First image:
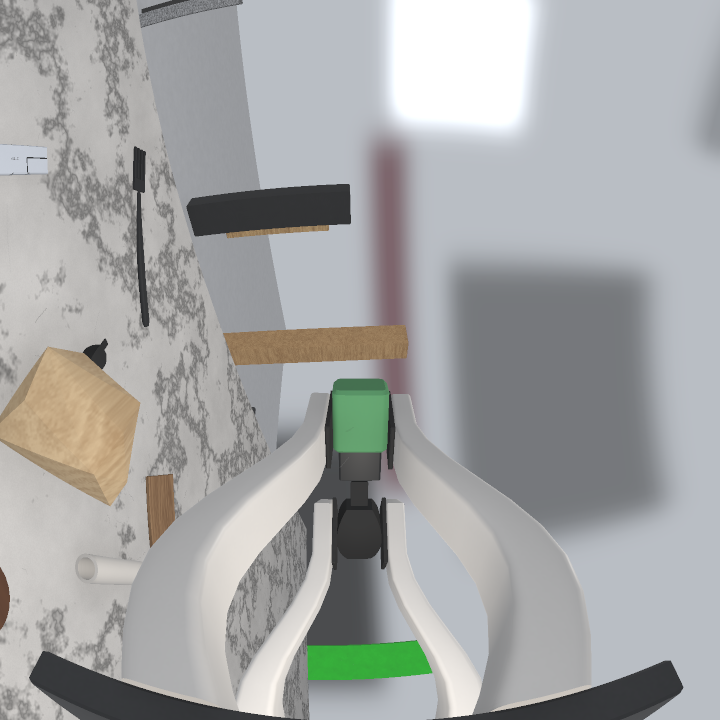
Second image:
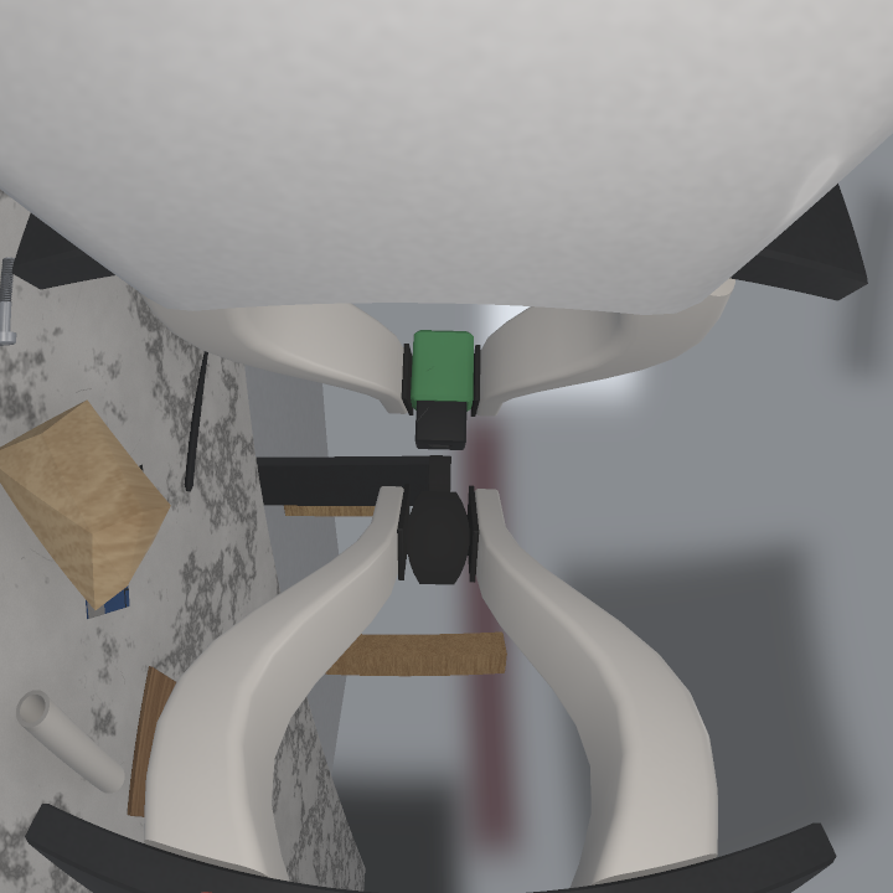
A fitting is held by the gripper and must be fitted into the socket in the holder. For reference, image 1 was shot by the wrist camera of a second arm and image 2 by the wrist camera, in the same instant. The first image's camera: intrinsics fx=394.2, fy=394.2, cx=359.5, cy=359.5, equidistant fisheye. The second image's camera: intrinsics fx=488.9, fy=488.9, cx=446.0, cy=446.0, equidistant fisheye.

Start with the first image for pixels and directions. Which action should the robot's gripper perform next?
It's lined up and straight, so slide it straight in.
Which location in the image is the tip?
[359, 480]
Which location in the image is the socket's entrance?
[359, 473]
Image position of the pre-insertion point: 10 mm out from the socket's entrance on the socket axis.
[359, 500]
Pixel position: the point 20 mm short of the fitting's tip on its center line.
[358, 530]
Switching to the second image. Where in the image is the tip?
[440, 456]
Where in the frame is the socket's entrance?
[440, 446]
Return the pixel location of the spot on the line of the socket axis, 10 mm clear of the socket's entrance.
[439, 487]
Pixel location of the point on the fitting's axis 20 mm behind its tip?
[437, 540]
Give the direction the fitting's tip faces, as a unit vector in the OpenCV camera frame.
[0.02, -0.97, 0.22]
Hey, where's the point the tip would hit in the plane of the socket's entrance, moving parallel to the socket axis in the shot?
[440, 446]
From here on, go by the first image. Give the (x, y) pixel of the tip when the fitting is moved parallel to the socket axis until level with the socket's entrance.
[359, 473]
